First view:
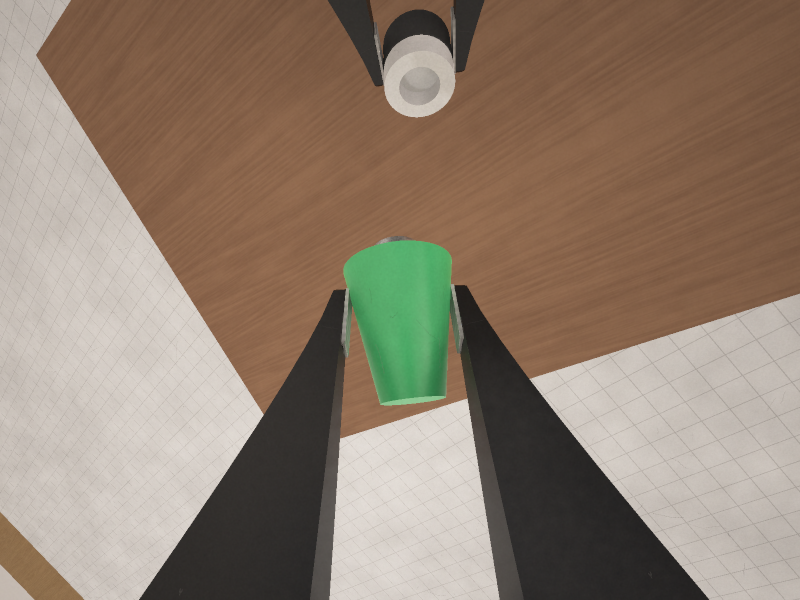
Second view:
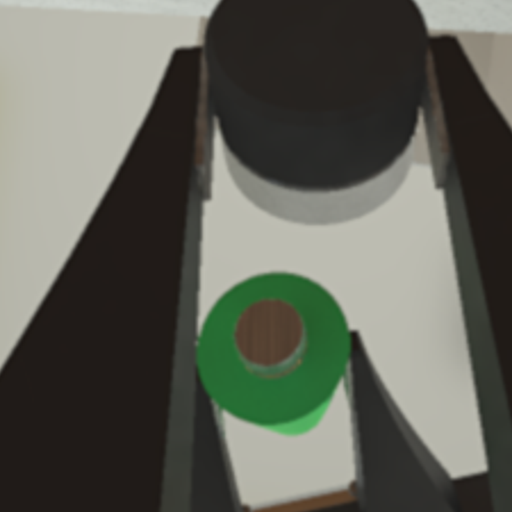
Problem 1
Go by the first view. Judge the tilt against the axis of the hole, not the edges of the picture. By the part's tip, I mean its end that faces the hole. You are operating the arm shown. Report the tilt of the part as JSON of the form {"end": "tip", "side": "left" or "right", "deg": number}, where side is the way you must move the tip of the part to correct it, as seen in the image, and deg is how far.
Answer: {"end": "tip", "side": "right", "deg": 3.9}

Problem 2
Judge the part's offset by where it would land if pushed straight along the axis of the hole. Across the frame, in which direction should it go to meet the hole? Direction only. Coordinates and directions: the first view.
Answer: right

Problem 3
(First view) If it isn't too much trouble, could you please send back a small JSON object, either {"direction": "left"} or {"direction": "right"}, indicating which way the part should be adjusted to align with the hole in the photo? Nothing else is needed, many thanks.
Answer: {"direction": "right"}

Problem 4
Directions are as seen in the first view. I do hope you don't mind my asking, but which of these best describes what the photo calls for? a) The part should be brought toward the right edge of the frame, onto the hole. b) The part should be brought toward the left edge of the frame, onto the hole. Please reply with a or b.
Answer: a
